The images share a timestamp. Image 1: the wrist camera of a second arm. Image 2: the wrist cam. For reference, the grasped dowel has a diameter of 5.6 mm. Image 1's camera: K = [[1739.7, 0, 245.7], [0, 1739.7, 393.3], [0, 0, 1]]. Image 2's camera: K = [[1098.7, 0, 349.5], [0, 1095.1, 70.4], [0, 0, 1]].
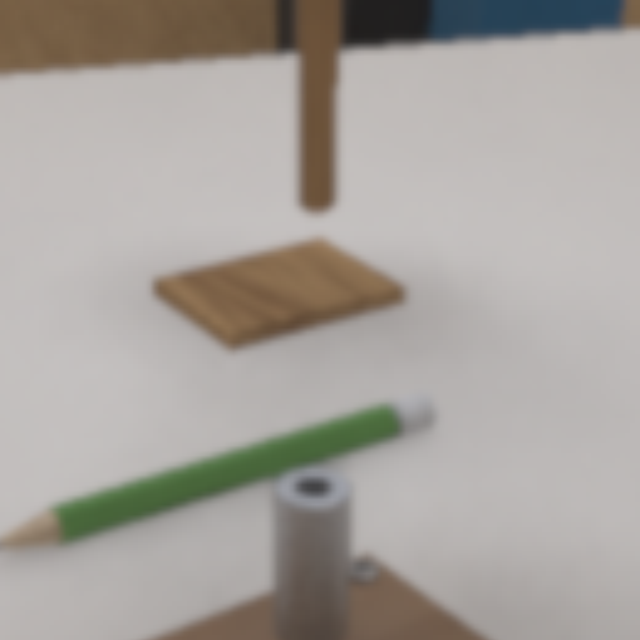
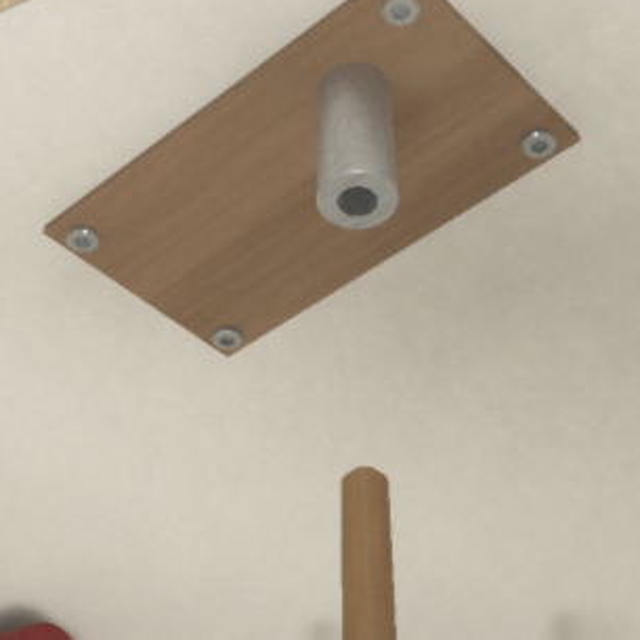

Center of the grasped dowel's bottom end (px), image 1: (316, 209)
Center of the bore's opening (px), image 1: (313, 487)
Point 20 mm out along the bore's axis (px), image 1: (315, 372)
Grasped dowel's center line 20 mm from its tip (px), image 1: (318, 73)
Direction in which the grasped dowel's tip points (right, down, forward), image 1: [0.00, 0.88, 0.47]
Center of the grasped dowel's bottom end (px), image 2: (364, 475)
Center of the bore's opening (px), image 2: (357, 201)
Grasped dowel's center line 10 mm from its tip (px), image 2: (366, 557)
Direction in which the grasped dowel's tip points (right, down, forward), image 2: [-0.02, -0.59, 0.80]
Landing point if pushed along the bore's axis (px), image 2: (356, 201)
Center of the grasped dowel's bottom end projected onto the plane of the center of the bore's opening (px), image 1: (312, 486)
